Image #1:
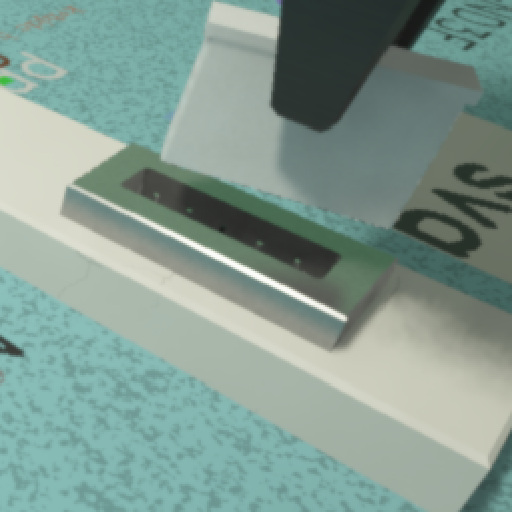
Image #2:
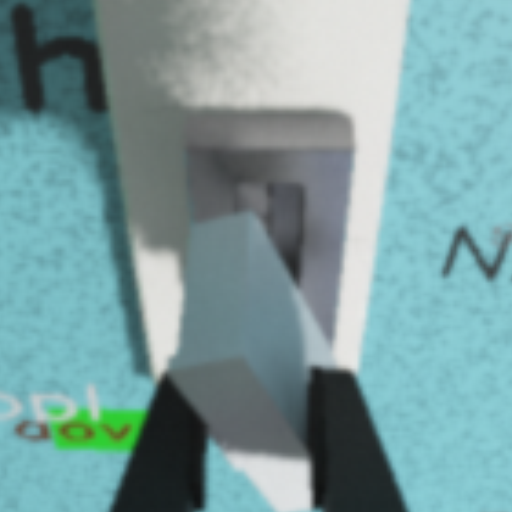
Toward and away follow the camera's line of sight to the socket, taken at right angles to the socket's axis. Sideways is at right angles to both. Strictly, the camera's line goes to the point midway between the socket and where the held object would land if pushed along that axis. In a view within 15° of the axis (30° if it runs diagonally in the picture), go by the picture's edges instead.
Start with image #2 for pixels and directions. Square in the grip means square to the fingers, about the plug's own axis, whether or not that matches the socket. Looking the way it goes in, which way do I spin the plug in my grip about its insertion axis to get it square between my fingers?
Clockwise
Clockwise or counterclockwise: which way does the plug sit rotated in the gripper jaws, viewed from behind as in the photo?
Counterclockwise
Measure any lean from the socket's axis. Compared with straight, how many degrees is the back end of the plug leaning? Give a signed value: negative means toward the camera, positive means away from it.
-3°
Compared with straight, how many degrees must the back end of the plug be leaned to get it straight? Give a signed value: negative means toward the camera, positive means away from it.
+3°
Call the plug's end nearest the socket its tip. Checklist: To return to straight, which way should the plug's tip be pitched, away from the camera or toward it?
The tip should be pitched 3° toward the camera.
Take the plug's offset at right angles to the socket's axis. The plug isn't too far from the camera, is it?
No, it isn't.
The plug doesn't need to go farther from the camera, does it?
Yes, it does.
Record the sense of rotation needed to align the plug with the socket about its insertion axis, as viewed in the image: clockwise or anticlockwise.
clockwise
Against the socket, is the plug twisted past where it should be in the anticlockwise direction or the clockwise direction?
anticlockwise
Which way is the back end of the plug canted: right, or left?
It's canted left.
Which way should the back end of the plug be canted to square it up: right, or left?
It should be canted right.
